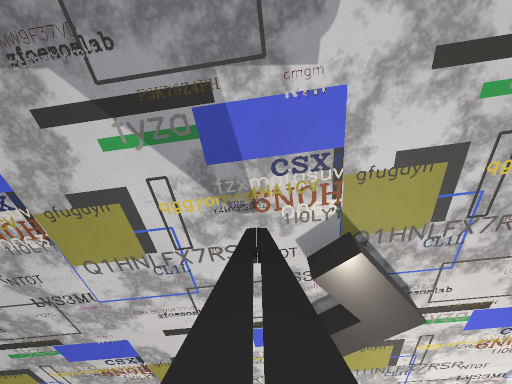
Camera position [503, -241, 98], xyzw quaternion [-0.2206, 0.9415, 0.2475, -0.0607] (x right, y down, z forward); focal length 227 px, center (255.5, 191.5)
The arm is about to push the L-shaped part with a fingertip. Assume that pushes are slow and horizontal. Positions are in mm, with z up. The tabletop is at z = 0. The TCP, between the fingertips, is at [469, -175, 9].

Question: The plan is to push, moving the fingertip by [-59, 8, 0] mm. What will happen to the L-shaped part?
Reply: It slides, and turns clockwise by about 10° (seen from above).

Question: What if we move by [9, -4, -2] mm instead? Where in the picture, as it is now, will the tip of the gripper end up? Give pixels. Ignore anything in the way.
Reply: [243, 217]

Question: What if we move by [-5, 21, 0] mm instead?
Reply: [248, 262]

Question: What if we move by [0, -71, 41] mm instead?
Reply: [412, 120]
